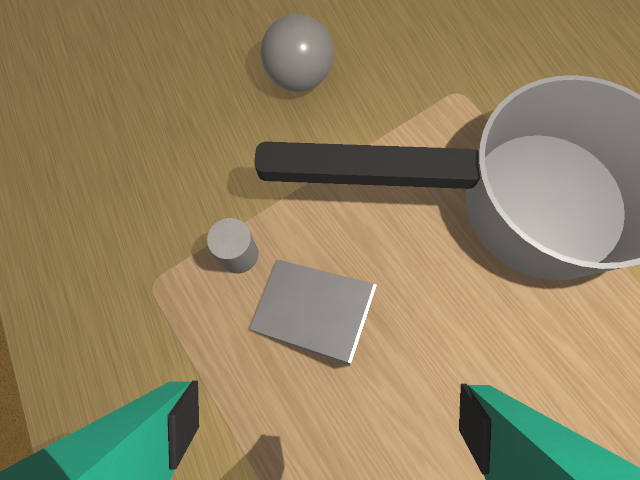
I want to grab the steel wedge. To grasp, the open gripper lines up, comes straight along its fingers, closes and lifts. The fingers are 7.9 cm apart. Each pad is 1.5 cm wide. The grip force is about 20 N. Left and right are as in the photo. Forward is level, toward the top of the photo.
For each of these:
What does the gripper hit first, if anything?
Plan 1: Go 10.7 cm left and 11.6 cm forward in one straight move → Nothing
